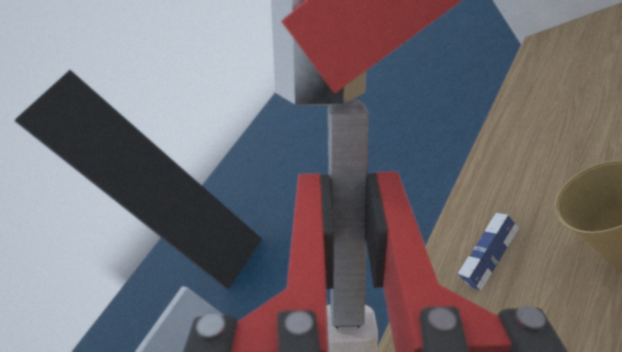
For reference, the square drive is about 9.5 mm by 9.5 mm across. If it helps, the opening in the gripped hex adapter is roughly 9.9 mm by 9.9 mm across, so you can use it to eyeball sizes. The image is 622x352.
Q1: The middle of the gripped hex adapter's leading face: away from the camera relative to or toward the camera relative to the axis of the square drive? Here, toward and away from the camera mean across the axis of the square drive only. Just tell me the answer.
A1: Away
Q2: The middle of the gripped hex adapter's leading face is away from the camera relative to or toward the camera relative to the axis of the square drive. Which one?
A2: Away
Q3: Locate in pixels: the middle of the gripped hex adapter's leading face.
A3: (320,93)
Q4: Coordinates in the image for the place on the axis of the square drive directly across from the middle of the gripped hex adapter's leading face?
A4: (347,96)
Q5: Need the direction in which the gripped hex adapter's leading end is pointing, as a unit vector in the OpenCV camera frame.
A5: [0.01, 0.90, 0.44]
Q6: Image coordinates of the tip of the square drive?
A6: (347,101)
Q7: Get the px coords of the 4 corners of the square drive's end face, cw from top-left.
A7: (331,98), (361,97), (364,104), (332,105)
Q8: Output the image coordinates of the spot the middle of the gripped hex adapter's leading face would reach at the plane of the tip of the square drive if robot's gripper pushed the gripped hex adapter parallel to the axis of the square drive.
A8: (320,98)
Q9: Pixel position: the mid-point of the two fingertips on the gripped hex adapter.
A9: (308,48)
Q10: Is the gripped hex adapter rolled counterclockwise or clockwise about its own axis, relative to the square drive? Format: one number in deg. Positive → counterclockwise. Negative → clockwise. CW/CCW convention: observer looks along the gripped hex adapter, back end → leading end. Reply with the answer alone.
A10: -2.5
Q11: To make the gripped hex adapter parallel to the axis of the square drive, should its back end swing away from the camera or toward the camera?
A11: Away
